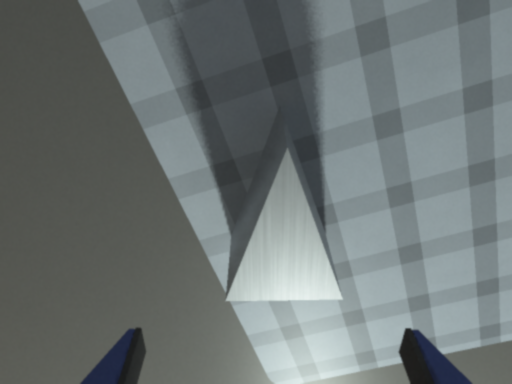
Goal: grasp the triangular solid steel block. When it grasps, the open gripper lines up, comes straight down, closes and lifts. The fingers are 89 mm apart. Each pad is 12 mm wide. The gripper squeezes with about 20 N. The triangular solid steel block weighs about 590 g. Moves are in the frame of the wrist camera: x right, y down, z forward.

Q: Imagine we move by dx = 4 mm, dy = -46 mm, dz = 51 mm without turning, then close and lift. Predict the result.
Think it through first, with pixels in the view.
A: Open fingertips: (182, 203) and (369, 203)
Their height above the table: 5 mm
Way in: clear.
The fingers overlap it by 40 mm from their tips.
Width at the pads: 36 mm
Once gripped, the pads press on it about 20° from head-on.
Weight: about 590 g
Center of mass: (281, 223), 0 mm horizontally from the middle of where it's gripped
The pads can hold that.
Answer: It's held firmly, and lifts cleanly.
